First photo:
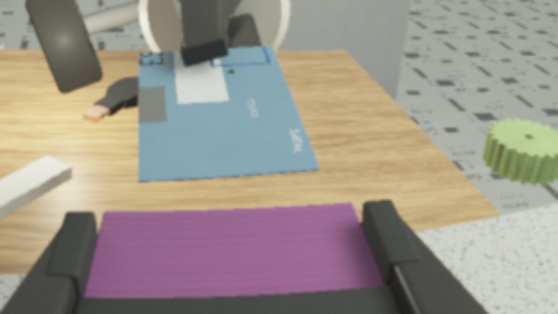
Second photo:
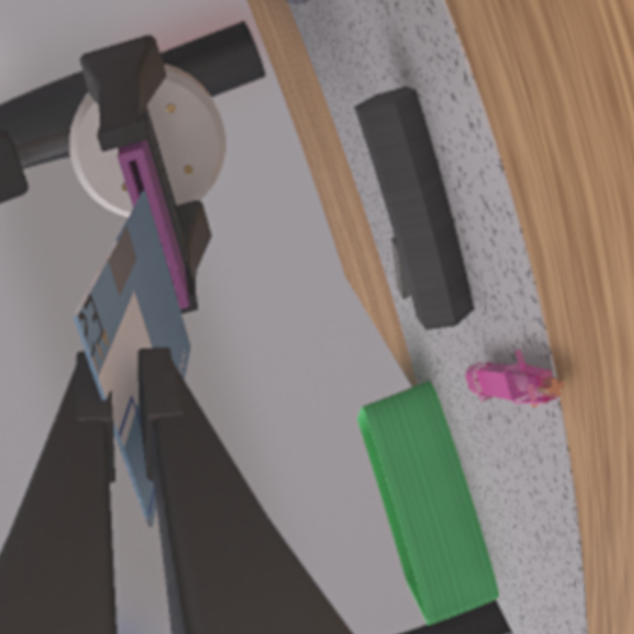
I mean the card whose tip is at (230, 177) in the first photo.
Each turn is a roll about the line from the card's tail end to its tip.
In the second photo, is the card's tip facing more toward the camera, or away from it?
Away
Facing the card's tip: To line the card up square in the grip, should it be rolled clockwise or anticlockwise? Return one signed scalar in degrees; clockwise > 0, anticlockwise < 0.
-15
